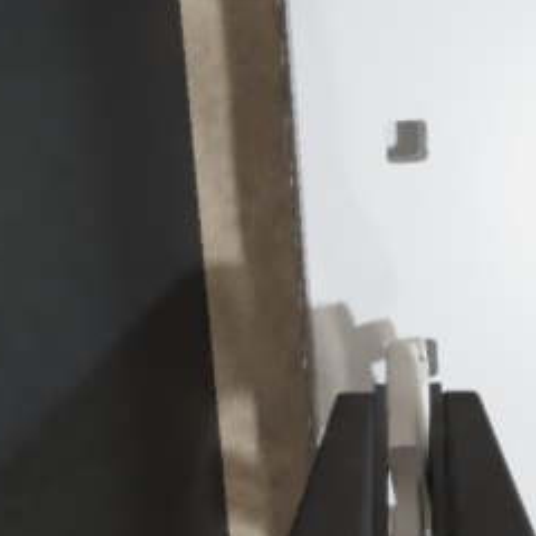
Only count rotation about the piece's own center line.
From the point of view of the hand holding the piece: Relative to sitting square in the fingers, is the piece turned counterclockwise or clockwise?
Counterclockwise
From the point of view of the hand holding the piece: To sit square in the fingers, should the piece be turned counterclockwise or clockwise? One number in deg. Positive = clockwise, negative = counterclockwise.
8
